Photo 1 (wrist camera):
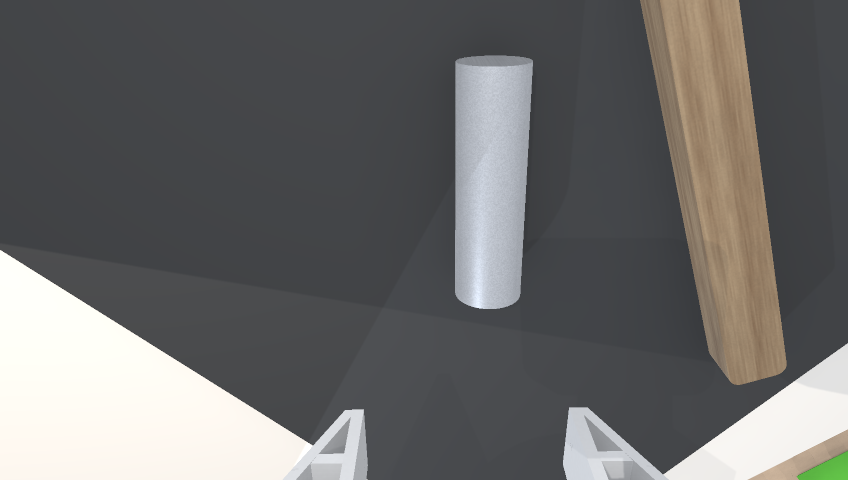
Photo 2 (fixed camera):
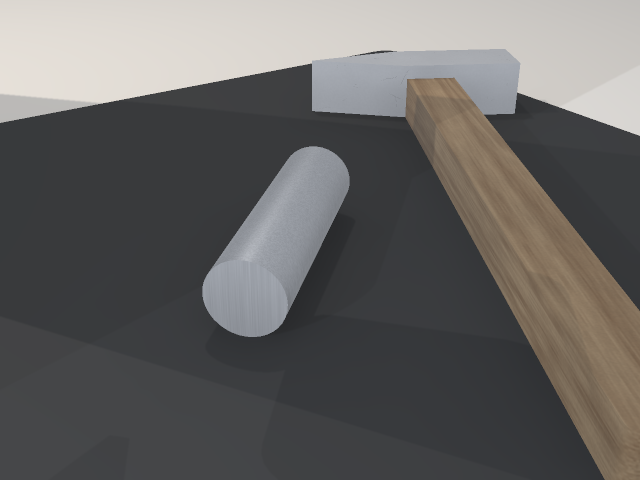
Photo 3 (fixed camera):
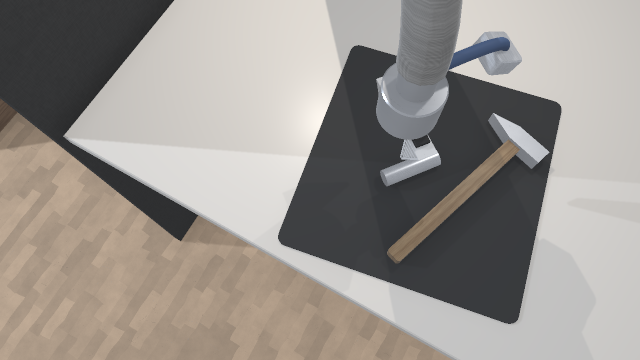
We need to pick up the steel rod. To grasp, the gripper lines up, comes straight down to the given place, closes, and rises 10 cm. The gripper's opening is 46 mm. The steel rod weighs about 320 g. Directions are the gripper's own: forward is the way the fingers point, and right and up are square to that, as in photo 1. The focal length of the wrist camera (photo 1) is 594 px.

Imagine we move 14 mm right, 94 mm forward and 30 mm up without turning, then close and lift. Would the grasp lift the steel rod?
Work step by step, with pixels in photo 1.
Open fingertips: (425, 181) and (556, 179)
Their height above the table: 13 mm
Way in: clear.
The fingers overlap it by 12 mm from their tips.
Width at the pads: 24 mm
Once gripped, the pads press on it about 5° from head-on.
Weight: about 320 g
Center of mass: (490, 186), 2 mm horizontally from the middle of where it's gripped
The pads can hold that.
Answer: Yes

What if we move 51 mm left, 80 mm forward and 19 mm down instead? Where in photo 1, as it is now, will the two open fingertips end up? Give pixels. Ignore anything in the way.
(249, 322) and (375, 320)

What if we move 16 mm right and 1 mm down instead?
(435, 441) and (634, 439)
